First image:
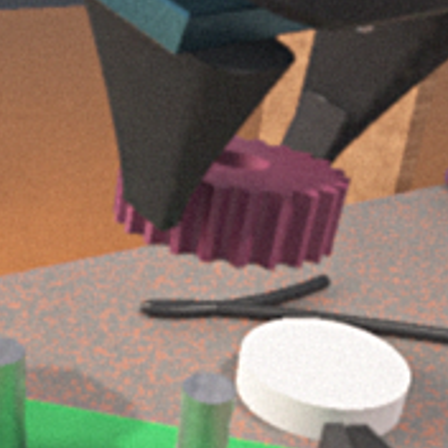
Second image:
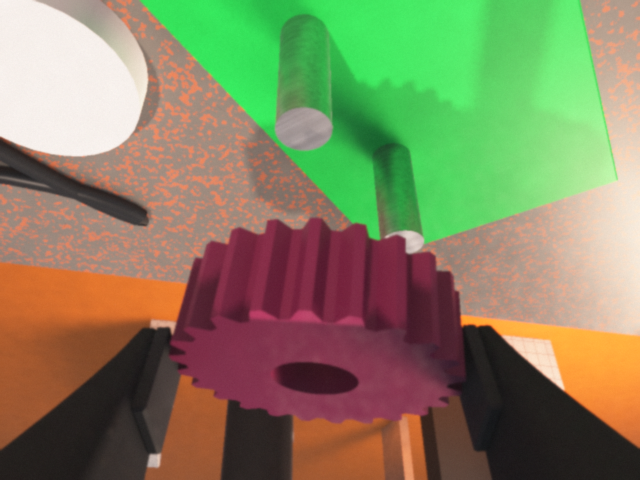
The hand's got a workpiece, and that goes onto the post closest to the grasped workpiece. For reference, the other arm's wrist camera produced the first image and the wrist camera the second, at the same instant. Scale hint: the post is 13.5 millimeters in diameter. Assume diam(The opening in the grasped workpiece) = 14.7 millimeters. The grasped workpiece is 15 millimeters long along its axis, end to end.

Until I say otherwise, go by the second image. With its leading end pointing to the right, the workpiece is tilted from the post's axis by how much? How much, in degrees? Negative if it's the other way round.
6

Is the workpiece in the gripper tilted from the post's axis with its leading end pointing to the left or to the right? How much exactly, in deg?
6 deg right

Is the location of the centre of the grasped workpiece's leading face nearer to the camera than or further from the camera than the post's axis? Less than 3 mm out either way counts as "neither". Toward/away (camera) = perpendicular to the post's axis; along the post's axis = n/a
neither

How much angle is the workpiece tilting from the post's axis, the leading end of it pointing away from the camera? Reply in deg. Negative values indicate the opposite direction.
1

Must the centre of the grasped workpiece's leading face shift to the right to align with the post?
No

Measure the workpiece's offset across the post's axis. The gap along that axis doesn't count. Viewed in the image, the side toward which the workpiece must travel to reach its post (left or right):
Left

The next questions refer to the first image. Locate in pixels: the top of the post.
(209, 387)

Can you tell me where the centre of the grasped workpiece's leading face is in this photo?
(221, 226)

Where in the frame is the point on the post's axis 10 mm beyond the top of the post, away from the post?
(213, 354)

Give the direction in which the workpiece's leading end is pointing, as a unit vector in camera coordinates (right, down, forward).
[-0.12, 0.90, 0.42]

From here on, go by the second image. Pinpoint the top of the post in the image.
(303, 130)

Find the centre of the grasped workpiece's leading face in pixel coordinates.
(322, 299)

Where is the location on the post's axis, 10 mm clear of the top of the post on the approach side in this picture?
(303, 161)

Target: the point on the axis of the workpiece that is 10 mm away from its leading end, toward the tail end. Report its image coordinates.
(317, 350)

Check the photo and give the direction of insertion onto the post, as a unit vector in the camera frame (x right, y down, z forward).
[-0.01, -0.82, 0.57]

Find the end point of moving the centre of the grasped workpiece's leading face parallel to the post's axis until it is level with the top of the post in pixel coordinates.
(319, 128)

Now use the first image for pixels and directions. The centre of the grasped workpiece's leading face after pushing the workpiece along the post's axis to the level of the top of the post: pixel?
(201, 394)

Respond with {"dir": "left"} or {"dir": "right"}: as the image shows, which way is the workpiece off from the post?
{"dir": "left"}
